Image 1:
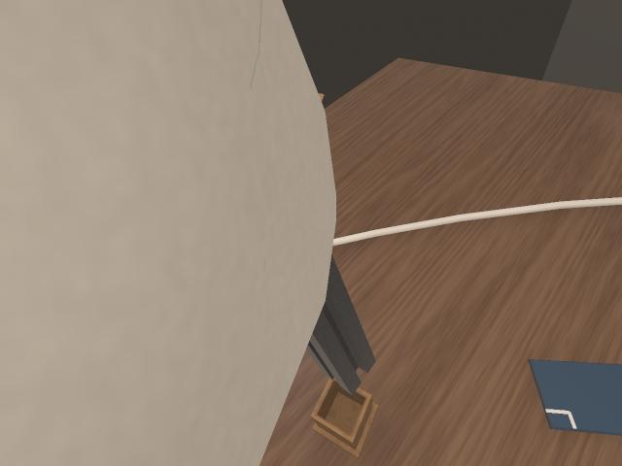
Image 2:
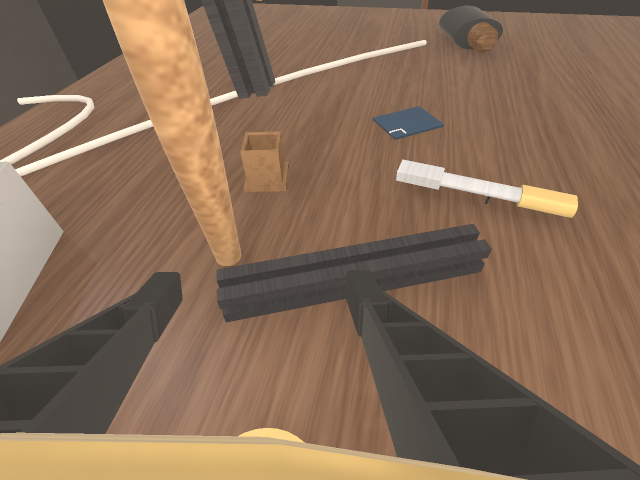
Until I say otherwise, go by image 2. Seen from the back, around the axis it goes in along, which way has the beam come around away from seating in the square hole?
Clockwise

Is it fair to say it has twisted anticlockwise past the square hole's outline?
No

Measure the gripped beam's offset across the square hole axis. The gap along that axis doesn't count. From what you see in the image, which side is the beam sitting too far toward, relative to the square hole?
The right

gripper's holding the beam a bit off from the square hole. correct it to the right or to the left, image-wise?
to the left

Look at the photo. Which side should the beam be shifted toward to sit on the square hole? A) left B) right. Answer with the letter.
A

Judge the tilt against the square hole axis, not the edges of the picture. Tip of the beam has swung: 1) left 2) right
2

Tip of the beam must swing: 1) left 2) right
1

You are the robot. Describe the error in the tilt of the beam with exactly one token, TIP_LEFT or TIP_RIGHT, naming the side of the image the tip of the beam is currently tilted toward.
TIP_RIGHT

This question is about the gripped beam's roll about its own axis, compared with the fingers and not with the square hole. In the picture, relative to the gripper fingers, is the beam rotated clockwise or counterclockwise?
It's rotated clockwise.

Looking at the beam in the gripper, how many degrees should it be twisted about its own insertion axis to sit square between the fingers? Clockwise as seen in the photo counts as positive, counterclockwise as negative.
-17°

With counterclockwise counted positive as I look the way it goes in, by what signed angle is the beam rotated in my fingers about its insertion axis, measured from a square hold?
-17°

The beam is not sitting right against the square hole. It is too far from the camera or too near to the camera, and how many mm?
Too far from the camera, by 9.5 mm.

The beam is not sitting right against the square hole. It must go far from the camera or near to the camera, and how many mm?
Near to the camera, by 9.5 mm.
